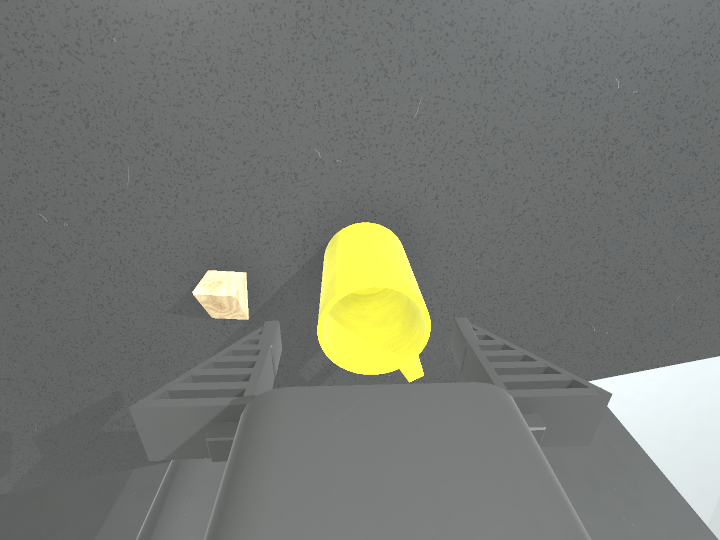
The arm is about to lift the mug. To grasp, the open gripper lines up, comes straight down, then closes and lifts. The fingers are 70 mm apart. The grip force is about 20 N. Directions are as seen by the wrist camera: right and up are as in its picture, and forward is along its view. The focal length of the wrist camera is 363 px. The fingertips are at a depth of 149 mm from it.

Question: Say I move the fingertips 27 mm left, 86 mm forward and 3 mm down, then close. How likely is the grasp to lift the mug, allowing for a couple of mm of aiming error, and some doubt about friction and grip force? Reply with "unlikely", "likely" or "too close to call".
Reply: likely

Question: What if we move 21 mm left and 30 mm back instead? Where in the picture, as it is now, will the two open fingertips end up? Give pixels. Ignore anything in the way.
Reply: [195, 351] and [410, 347]

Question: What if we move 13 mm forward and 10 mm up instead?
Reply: [287, 305] and [443, 303]

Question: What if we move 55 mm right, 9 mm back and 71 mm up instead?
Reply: [420, 151] and [598, 152]

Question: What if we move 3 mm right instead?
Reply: [289, 334] and [459, 331]
